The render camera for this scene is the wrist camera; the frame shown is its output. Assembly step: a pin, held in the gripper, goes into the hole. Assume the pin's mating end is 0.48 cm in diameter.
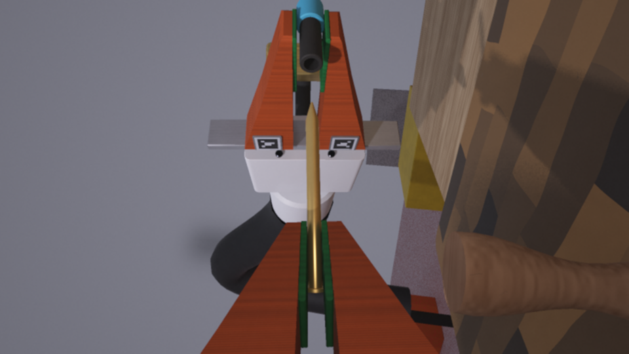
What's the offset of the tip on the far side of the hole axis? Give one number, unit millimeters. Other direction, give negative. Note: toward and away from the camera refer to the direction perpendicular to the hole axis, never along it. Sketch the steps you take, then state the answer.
Tip at [311, 102], hole at [311, 64]
Gap along the axis ≈ 17.9 mm
Pushed straight in, it lands at [311, 69]
Its miss has a component of 5.3 px to the far side
Scale that way ≈ 1.98 px/mm
Offset = 5.3 / 1.98 = 2.7 mm
So: 2.7
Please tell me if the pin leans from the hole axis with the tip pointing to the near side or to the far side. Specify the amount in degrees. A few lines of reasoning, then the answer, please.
If it were straight, the pin would be seen about 47° from end-on
It's seen about 65° from end-on
Its rear end leans 65 - 47 = 18° to the far side, so its tip points to the near side
So: 18° to the near side
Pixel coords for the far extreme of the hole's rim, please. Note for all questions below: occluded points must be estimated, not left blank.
[311, 70]
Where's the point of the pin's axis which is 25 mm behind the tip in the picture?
[313, 167]
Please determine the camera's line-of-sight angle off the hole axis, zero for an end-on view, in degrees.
40
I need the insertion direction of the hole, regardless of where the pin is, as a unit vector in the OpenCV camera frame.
[-0.02, -0.84, 0.53]
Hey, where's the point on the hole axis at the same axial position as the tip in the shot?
[312, 97]
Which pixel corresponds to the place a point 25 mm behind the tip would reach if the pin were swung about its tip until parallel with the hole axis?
[313, 157]
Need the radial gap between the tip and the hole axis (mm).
2.7
